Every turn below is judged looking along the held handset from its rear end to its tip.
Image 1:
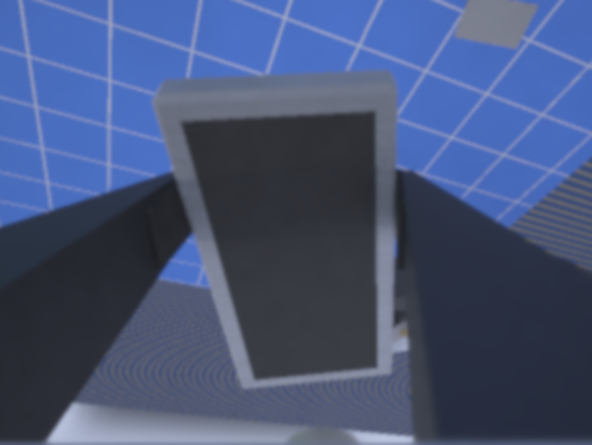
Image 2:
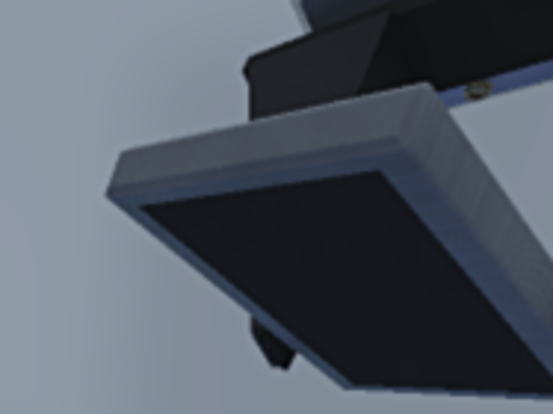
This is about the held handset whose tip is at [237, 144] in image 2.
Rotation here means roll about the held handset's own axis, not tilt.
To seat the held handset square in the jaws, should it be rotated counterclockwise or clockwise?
Clockwise
